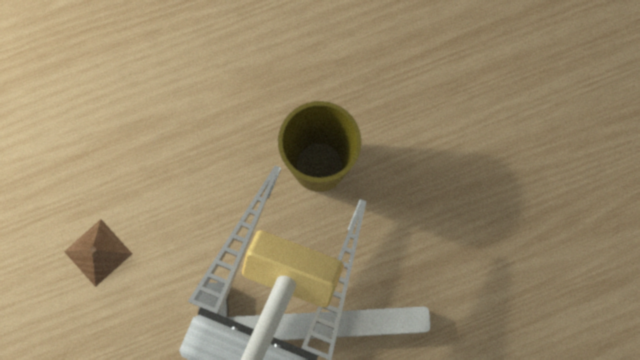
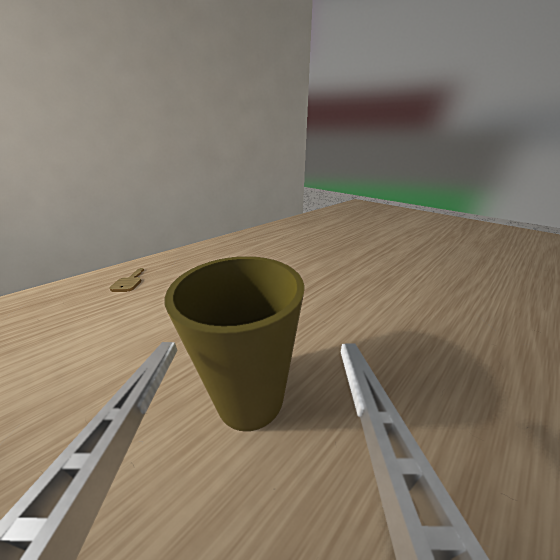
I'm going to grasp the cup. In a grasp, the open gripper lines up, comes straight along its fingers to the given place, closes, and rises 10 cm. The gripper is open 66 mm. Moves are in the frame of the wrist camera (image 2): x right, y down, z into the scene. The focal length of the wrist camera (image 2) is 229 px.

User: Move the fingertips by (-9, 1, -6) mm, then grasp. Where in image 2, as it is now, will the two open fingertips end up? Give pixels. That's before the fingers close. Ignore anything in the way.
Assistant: (146, 354) and (322, 356)

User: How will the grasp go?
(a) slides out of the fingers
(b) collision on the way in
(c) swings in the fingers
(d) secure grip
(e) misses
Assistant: e

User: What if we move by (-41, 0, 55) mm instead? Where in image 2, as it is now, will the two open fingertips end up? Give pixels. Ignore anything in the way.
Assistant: (151, 321) and (254, 322)

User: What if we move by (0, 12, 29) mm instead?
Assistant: (200, 353) and (326, 354)
